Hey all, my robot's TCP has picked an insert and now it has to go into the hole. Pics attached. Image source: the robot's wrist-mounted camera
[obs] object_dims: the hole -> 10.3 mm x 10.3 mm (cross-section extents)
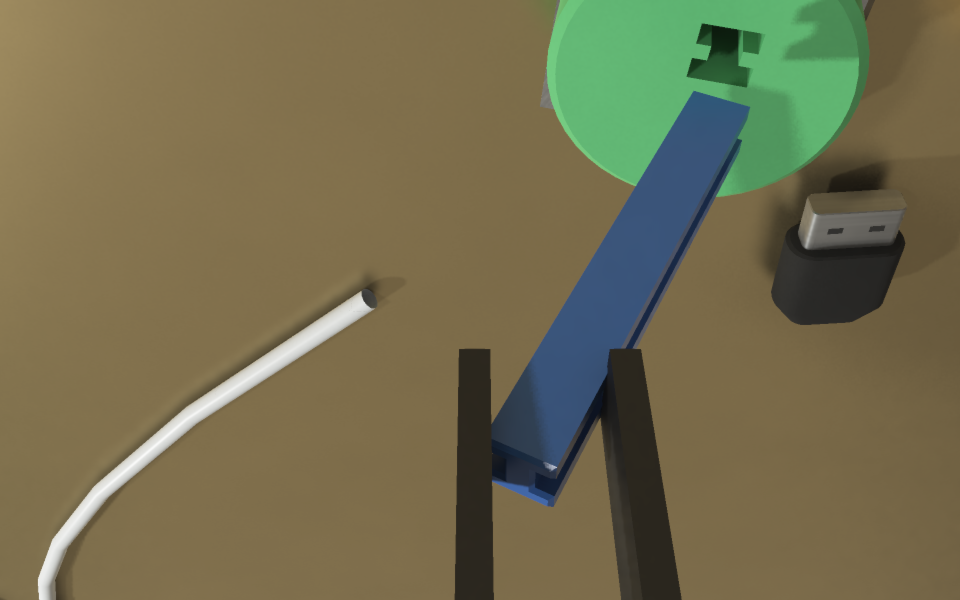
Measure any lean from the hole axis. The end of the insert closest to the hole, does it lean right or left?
It leans right.
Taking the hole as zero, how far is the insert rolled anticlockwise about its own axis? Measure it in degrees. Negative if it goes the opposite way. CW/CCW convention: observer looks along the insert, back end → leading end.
5
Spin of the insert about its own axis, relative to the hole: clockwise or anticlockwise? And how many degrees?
anticlockwise, 5°
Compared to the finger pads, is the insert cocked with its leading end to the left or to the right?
right
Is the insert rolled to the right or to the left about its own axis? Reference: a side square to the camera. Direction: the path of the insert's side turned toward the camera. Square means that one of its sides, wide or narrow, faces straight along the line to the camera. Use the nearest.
left
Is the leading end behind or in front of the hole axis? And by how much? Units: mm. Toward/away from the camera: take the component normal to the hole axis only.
behind, 3 mm
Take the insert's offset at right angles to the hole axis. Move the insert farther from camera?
No
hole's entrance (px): (724, 56)
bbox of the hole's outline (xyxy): [687, 23, 763, 86]
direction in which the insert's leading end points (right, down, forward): [0.46, -0.68, 0.57]
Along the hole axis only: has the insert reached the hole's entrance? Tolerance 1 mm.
no
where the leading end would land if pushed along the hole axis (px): (718, 71)
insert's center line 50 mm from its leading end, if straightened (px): (712, 359)
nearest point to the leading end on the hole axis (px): (724, 104)
